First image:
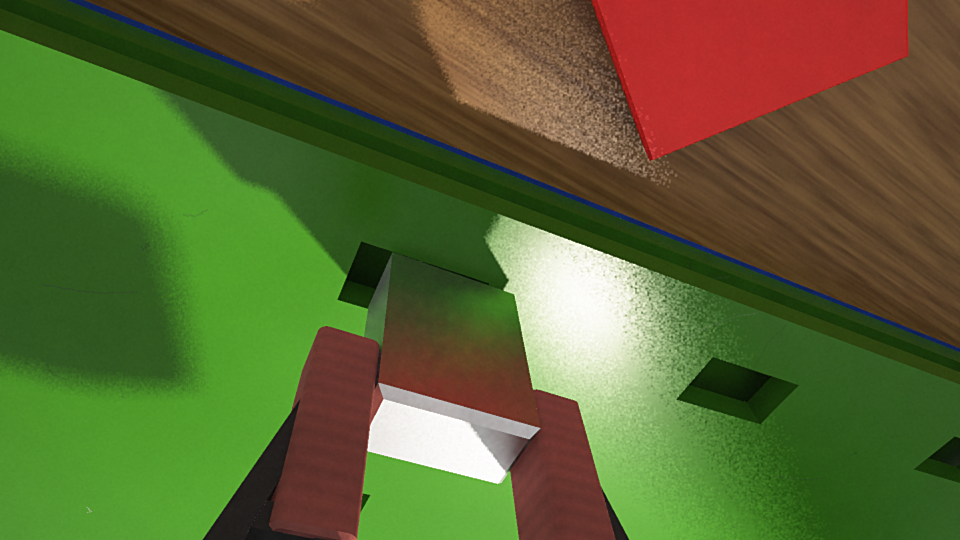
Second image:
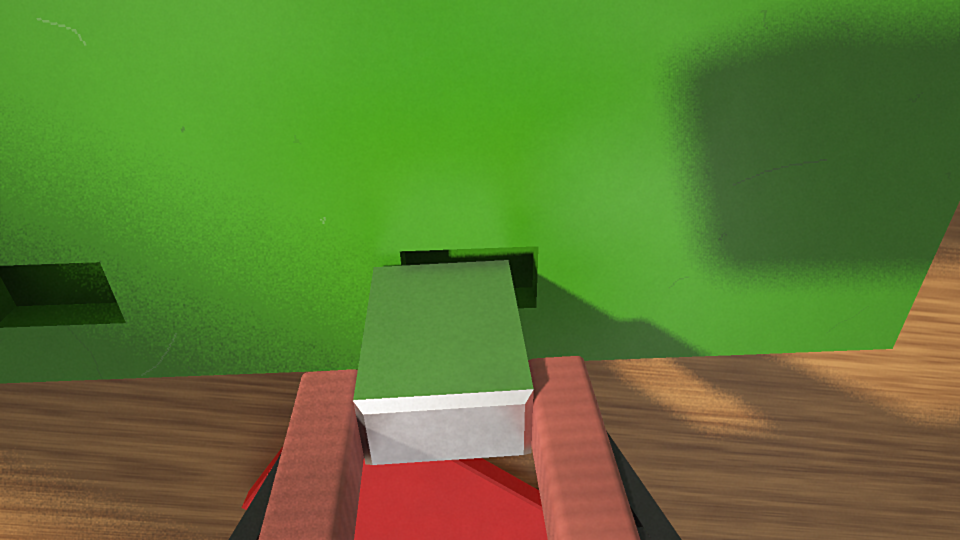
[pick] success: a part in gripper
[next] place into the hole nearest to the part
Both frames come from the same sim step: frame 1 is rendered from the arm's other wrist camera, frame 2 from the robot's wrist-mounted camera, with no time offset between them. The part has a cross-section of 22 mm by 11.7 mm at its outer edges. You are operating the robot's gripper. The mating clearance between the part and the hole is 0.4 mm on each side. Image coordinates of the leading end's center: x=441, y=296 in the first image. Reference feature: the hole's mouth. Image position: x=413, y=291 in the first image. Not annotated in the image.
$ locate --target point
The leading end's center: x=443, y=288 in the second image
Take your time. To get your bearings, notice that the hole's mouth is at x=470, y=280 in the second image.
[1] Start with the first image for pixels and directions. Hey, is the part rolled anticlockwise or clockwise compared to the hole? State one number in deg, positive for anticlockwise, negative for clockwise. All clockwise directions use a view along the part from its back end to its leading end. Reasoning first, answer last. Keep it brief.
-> Across its leading end, its midline runs from x=387, y=278 to x=492, y=313
Matched to the hole, that would run from x=387, y=278 to x=492, y=313
So it's rolled about 0°
So: 0

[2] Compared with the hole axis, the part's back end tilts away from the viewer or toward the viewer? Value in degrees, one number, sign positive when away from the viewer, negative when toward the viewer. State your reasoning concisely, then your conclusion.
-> Leading end at x=441, y=296
30 mm back along its center line: x=444, y=430
If it were straight, that would be at x=450, y=432
The difference has a component of 3.0 px toward the viewer
At about 5.18 px/mm, that's 3.0 / 5.18 = 0.6 mm
Its back end leans asin(0.6 / 30) = 1° that way, so its leading end points away from the viewer
So: -1

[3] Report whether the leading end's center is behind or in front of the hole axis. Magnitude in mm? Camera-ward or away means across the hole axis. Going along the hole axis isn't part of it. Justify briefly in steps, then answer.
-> The first image: leading end at x=441, y=296, hole at x=413, y=291
The second image: leading end at x=443, y=288, hole at x=470, y=280
Let g be the gap along the axis, d the offset away from the first image's camera, and s the offset to the right in the first image
s ≈ 4.8 mm
In the first image it looks 0.8 mm out along the axis: 0.59 g + 0.81 d - 0.03 s = 0.8
In the second image it looks 1.2 mm out along the axis: 0.56 g - 0.76 d + 0.34 s = 1.2
Solving: g = 0.4 mm, d = 0.9 mm
So: behind, 0.9 mm

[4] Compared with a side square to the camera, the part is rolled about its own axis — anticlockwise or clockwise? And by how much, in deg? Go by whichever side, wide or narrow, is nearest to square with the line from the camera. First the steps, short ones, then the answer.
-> Across its leading end, its midline runs from x=387, y=278 to x=492, y=313
Square to the camera, that would run from x=384, y=297 to x=498, y=295
So it's rolled about 24° clockwise
So: clockwise, 24°
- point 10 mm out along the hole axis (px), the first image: x=413, y=329
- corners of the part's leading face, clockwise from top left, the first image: x=397, y=256, x=504, y=293, x=481, y=332, x=378, y=299
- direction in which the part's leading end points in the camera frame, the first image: [-0.06, -0.54, 0.84]
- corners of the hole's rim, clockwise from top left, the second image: x=399, y=251, x=538, y=246, x=536, y=307, x=406, y=312
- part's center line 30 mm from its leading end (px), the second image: x=446, y=421
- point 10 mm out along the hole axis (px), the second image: x=471, y=315
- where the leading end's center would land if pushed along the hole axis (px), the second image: x=443, y=287
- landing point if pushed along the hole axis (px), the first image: x=441, y=294
